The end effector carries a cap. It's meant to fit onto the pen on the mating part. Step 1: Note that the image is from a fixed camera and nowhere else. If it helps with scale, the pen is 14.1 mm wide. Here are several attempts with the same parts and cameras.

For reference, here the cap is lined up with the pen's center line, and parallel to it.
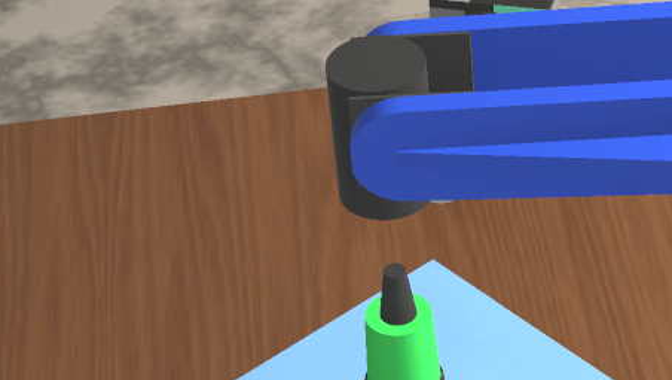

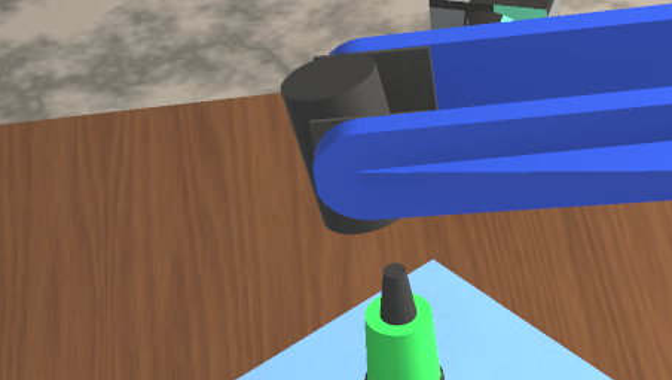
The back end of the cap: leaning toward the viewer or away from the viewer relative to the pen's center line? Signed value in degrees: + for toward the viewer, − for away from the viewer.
-10

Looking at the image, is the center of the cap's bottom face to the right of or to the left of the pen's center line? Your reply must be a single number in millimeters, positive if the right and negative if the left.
-3.5

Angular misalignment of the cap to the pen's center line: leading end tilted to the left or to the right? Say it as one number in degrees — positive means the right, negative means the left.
11
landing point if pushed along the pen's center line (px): (374, 258)
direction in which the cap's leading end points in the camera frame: [0.26, 0.86, 0.45]
